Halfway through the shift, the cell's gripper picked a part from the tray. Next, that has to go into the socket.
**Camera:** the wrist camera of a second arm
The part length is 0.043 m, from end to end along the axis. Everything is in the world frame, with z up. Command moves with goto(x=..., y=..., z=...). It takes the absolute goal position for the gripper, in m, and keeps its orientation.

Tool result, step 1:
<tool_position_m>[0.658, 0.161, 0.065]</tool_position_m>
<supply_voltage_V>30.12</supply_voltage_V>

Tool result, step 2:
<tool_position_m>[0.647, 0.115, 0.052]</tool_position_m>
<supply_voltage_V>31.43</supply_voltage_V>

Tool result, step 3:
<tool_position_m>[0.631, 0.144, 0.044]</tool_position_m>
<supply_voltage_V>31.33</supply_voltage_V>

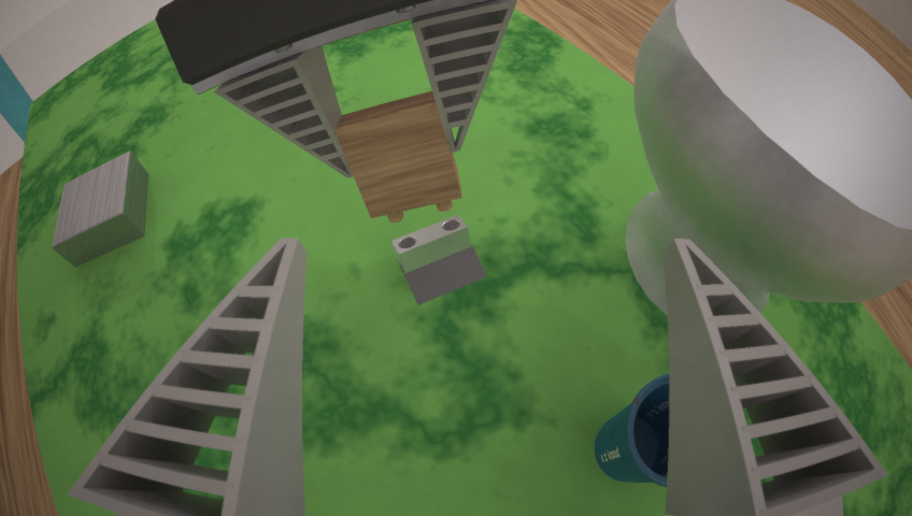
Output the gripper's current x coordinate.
0.631 m
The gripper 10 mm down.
goto(x=0.631, y=0.144, z=0.034)
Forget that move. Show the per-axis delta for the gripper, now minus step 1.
[-0.027, -0.017, -0.021]
